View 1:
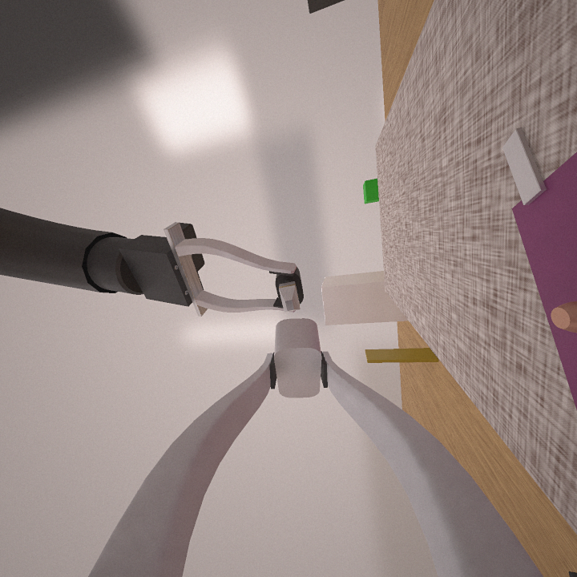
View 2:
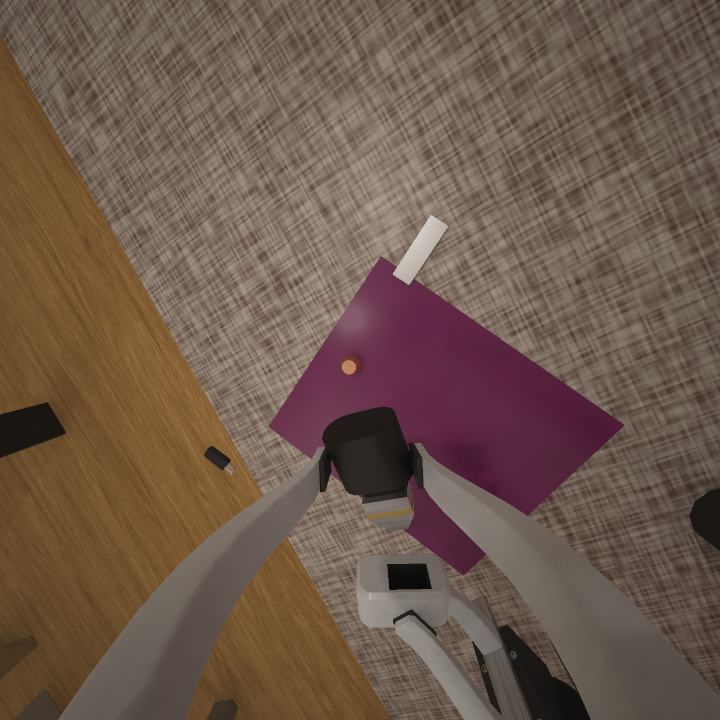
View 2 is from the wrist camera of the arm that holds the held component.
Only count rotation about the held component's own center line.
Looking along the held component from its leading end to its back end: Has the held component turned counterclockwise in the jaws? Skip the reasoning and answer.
yes
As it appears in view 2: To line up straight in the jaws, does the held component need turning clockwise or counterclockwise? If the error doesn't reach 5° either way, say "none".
counterclockwise
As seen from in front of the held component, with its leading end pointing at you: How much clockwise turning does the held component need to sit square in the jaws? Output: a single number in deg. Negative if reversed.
9
